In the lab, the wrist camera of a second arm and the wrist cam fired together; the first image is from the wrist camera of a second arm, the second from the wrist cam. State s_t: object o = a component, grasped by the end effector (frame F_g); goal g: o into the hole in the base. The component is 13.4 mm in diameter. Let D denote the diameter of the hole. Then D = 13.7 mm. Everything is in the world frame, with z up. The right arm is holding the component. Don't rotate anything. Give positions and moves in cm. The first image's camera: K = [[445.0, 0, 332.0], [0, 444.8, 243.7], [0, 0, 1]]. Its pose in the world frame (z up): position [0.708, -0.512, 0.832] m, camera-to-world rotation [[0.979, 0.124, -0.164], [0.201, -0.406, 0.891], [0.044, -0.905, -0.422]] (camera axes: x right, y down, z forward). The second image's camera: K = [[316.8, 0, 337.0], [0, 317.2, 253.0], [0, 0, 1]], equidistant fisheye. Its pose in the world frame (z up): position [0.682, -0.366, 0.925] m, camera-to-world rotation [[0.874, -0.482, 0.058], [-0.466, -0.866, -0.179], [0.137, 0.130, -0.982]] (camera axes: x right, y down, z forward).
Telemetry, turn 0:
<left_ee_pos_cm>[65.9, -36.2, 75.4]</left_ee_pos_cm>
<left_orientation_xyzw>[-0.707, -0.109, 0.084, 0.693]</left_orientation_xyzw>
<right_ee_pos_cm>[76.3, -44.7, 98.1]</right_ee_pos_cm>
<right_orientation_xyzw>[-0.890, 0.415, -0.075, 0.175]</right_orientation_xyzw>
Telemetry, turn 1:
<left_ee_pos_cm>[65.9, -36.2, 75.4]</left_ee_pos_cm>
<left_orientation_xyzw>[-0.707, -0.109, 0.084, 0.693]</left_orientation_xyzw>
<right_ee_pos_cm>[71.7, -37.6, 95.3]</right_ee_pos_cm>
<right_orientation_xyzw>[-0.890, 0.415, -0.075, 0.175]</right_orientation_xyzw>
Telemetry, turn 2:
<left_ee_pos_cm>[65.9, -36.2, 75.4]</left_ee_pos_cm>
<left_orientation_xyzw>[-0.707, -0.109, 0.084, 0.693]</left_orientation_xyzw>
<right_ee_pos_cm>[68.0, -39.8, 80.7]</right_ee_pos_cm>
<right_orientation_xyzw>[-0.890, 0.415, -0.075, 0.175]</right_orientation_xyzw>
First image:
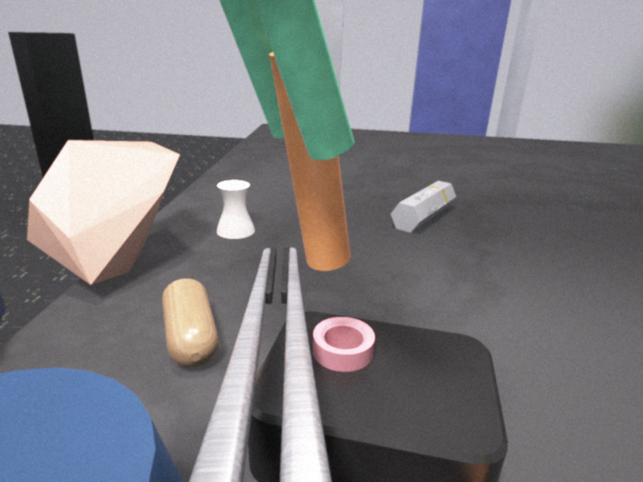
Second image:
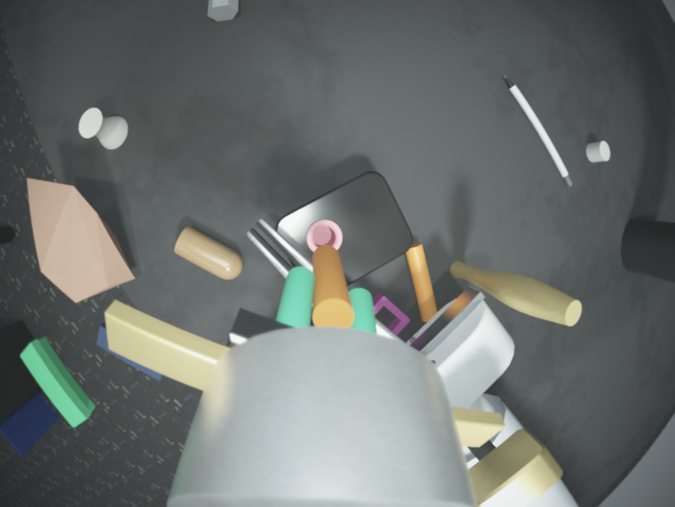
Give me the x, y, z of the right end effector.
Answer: [68.0, -39.8, 80.7]
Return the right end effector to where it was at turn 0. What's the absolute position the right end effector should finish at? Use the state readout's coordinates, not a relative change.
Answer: [76.3, -44.7, 98.1]
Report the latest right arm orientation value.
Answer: [-0.890, 0.415, -0.075, 0.175]
